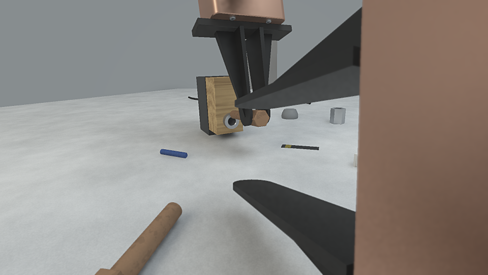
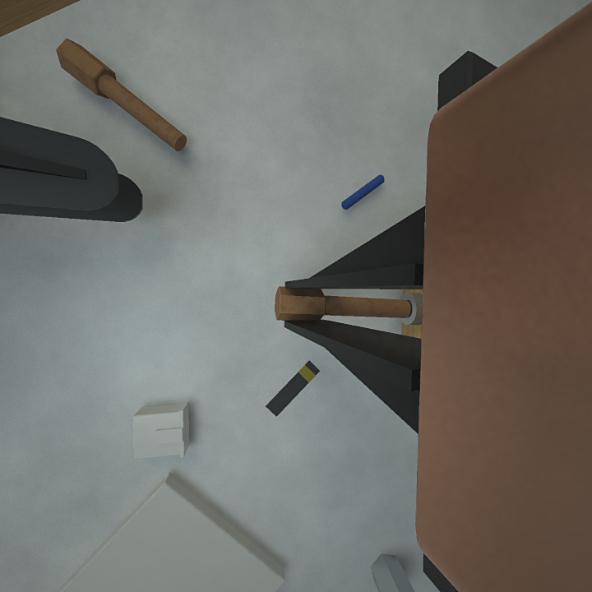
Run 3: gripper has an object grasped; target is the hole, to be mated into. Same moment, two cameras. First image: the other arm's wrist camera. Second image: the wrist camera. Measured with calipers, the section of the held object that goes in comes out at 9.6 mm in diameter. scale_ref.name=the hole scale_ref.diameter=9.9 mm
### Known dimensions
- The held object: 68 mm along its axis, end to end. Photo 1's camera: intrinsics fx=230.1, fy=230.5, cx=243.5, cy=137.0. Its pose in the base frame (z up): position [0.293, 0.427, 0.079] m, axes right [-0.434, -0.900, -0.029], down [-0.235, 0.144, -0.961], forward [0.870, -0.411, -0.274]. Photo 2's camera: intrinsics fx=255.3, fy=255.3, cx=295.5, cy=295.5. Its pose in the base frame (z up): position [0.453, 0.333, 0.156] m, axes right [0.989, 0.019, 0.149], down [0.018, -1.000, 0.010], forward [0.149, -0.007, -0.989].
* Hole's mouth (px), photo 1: (232, 121)
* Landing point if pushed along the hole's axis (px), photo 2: (416, 309)
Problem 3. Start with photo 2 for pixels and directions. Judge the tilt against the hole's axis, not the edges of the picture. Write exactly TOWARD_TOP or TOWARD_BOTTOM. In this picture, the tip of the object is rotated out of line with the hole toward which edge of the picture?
TOWARD_BOTTOM
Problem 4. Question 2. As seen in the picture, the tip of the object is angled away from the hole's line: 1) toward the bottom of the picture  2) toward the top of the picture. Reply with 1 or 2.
1
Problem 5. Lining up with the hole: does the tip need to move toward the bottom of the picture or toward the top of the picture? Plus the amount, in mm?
0 mm
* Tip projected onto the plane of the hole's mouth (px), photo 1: (231, 113)
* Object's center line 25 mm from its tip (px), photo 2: (361, 307)
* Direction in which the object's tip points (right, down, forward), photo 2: [0.97, 0.05, 0.24]
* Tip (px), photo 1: (233, 114)
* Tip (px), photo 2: (404, 309)
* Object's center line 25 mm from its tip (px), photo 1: (242, 115)
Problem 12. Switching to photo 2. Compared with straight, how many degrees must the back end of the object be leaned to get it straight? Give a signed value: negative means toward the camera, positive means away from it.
+6°
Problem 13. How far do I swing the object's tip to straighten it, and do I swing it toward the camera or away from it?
6°, toward the camera
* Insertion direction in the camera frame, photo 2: [0.99, 0.02, 0.15]
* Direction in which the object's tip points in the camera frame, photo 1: [-0.40, -0.15, 0.91]
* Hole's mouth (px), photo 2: (406, 308)
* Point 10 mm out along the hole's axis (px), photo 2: (390, 308)
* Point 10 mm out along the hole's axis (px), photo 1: (235, 122)
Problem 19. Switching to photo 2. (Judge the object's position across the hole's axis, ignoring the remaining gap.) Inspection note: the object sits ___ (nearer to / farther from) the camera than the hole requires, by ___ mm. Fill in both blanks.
Nearer to, 9 mm
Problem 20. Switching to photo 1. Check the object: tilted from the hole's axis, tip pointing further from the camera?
Yes
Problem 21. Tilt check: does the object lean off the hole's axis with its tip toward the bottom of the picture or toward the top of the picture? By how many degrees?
Down, 4°
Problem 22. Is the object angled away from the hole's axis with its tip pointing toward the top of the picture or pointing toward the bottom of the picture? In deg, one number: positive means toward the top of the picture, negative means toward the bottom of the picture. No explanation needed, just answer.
-4
